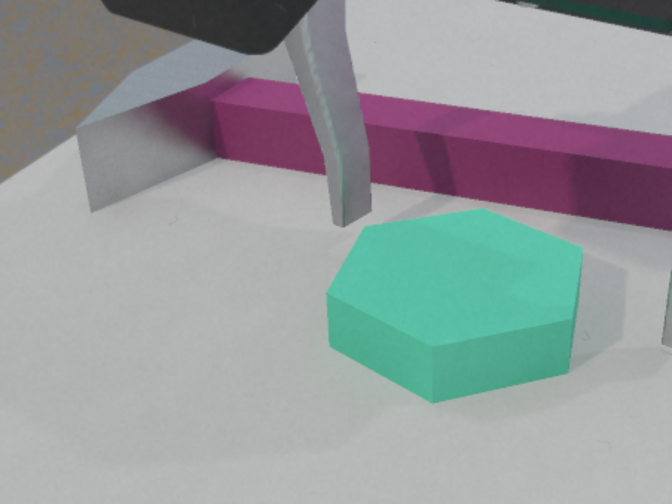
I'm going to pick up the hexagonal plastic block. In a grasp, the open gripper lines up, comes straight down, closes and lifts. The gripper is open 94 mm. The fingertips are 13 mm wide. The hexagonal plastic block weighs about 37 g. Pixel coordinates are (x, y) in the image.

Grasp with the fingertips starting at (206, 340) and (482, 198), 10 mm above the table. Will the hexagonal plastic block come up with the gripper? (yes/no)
no
